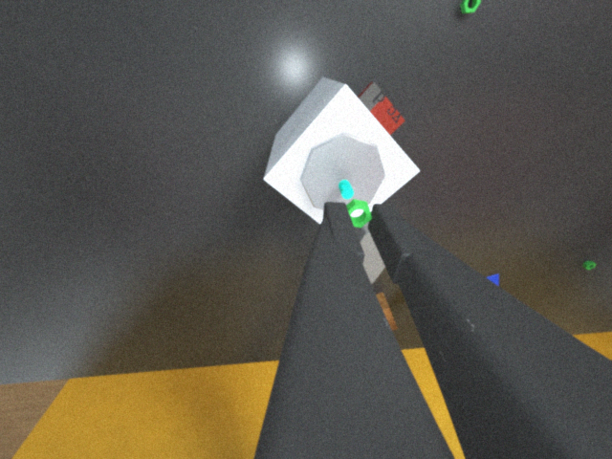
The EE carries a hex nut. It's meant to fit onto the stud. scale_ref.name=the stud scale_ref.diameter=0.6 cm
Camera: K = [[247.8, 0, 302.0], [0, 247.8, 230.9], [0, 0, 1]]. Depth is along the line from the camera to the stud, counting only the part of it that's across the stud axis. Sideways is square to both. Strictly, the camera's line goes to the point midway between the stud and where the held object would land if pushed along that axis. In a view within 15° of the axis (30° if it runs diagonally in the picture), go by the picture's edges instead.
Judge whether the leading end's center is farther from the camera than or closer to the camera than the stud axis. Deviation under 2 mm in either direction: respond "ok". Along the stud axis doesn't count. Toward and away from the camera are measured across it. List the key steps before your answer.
Leading end at [355, 210], stud at [347, 193]
Gap along the axis ≈ 17.5 mm
Pushed straight on, it lands at [348, 192]
Its miss has a component of 1.3 px closer to the camera
Scale that way ≈ 1.9 px/mm
Offset = 1.3 / 1.9 = 0.7 mm
Answer: ok
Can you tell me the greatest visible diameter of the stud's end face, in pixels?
13 px
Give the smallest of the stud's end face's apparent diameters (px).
11 px
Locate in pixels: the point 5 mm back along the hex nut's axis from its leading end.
[358, 216]
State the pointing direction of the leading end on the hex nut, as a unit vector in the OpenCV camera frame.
[-0.03, -0.55, 0.83]
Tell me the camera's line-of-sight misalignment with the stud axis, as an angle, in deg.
27°
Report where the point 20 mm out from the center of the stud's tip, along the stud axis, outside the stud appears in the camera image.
[356, 214]
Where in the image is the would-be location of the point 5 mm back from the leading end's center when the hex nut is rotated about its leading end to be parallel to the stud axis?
[358, 216]
